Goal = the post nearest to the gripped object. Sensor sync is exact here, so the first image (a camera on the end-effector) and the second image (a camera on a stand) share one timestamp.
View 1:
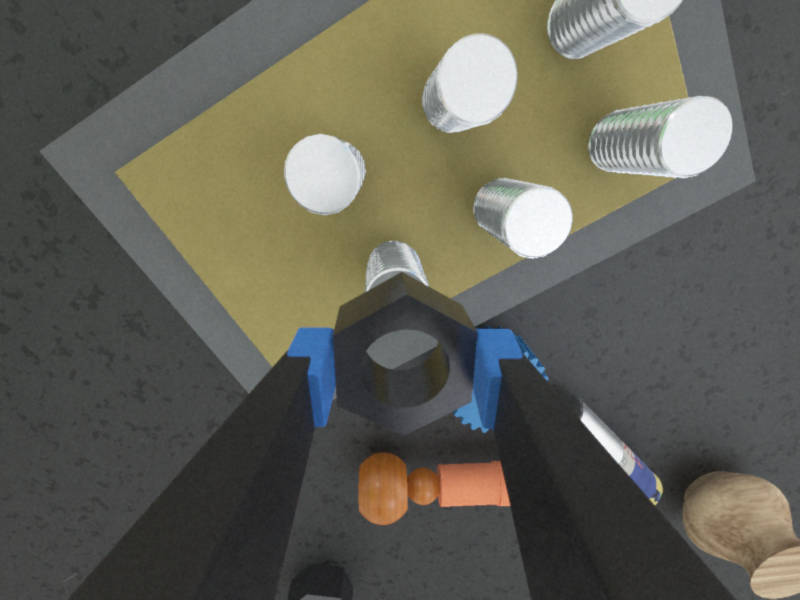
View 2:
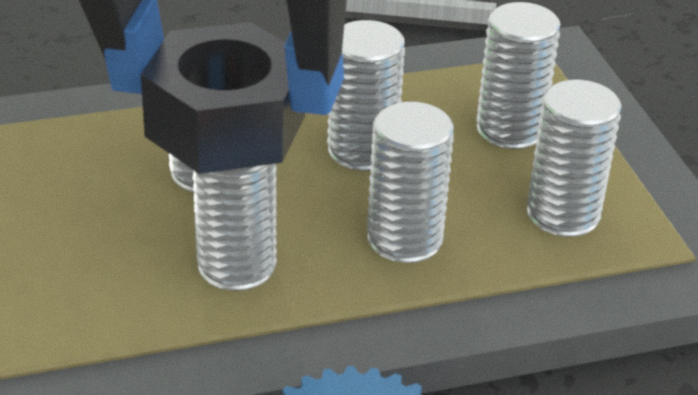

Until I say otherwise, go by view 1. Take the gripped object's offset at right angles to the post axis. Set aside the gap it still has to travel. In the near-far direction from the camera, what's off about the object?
It's too far from the camera.
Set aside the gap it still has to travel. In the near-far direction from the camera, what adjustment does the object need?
Move it nearer the camera.
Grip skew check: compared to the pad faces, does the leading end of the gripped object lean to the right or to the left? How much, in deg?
4.2° left
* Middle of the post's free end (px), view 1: [397, 300]
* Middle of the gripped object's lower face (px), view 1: [400, 337]
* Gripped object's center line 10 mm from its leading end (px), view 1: [403, 355]
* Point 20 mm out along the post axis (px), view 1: [401, 330]
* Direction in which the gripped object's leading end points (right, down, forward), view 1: [-0.06, -0.36, 0.93]
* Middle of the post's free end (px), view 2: [234, 147]
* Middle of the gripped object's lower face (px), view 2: [225, 127]
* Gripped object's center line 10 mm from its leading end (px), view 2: [225, 90]
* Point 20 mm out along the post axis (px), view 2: [232, 76]
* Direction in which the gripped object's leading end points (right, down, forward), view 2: [-0.04, 0.78, 0.62]
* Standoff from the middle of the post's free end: 10.4 mm
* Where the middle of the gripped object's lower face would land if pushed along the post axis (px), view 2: [226, 164]
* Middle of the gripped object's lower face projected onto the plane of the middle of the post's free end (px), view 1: [399, 321]
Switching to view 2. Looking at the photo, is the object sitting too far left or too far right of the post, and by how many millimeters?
Too far left, 1.8 mm
